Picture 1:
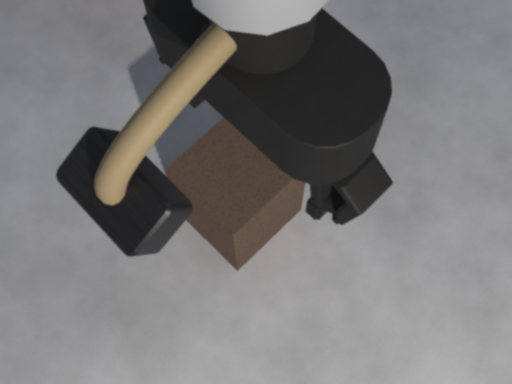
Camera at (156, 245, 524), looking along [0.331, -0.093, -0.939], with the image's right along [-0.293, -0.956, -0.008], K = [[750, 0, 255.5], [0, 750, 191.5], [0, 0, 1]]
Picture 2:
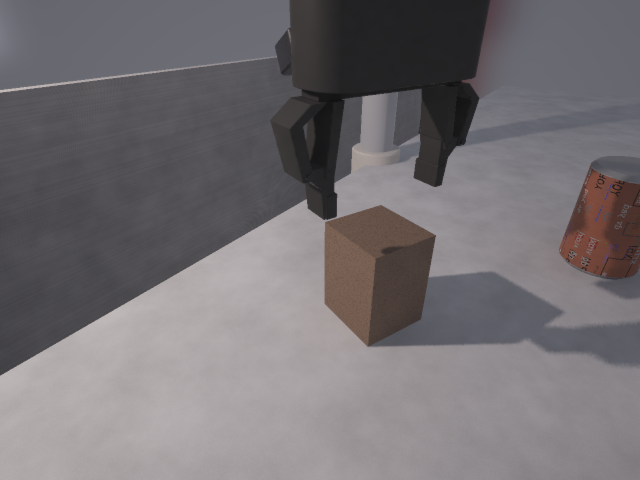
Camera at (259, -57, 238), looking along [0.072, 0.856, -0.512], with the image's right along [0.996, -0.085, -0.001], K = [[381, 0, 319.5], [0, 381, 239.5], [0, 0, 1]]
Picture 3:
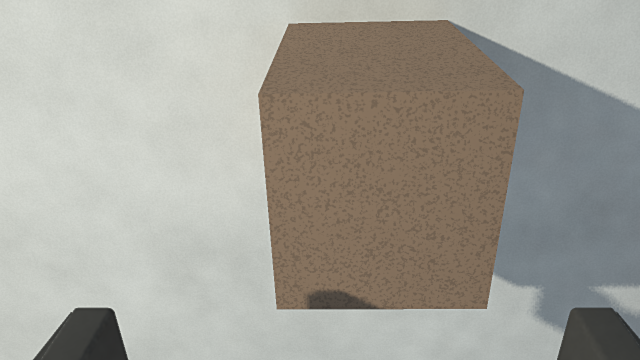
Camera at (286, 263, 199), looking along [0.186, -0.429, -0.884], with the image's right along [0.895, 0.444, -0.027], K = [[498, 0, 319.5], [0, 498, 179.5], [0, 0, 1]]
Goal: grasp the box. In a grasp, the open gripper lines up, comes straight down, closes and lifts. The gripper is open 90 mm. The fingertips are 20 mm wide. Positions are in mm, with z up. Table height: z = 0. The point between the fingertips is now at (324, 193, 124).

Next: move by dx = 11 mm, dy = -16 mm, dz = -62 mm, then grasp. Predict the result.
It's held firmly, and lifts cleanly.

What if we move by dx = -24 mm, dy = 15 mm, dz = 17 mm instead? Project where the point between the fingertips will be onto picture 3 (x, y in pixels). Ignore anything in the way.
(248, 316)

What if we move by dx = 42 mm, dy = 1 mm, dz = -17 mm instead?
(488, 351)
